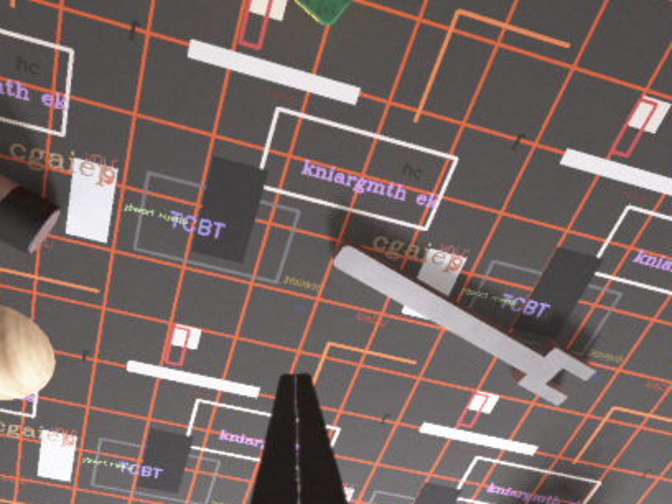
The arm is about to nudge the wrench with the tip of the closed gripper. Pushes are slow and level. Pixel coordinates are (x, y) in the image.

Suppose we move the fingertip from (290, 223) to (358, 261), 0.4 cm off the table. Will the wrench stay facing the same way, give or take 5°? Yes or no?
Yes
